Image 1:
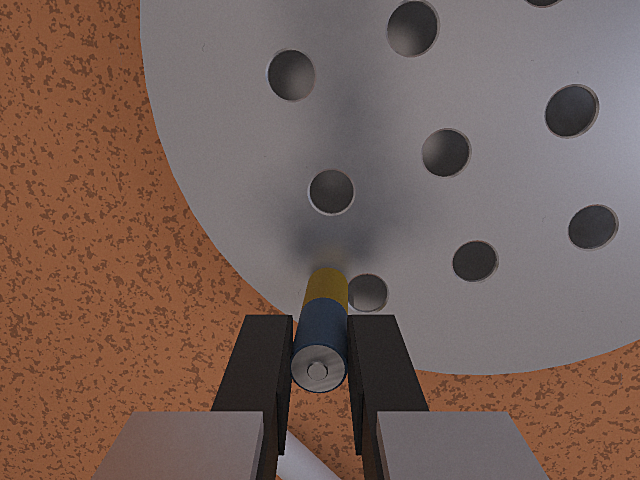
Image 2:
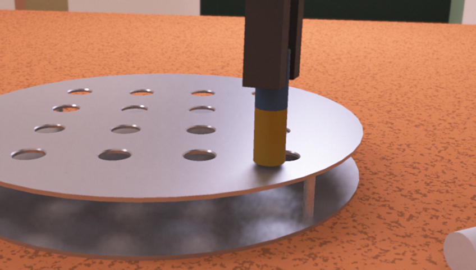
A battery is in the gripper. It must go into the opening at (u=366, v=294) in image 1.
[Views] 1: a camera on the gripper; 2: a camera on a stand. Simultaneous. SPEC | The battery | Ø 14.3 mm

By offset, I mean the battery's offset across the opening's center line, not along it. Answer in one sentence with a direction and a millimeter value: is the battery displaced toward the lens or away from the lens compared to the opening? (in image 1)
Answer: It is displaced 4 mm toward the lens.
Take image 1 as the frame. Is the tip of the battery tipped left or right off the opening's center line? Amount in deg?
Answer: 0°
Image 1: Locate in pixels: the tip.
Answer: (327, 286)
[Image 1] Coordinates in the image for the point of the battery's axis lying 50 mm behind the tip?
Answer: (317, 368)
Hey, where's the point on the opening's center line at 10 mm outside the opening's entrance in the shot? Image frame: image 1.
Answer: (367, 306)
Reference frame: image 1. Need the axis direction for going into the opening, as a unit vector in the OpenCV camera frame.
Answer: [0.07, -0.29, 0.95]
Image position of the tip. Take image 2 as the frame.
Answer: (269, 161)
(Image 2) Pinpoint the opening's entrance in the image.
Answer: (283, 155)
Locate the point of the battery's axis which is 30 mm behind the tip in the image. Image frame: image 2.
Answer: (271, 95)
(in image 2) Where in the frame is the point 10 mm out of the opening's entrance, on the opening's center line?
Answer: (284, 134)
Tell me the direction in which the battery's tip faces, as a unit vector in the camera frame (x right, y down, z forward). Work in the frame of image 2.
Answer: [-0.02, 0.95, 0.31]
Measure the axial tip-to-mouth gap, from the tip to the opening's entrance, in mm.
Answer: 2 mm
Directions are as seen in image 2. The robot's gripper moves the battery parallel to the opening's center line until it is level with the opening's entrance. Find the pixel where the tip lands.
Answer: (268, 164)
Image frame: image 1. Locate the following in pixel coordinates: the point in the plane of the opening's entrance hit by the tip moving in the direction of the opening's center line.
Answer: (328, 284)
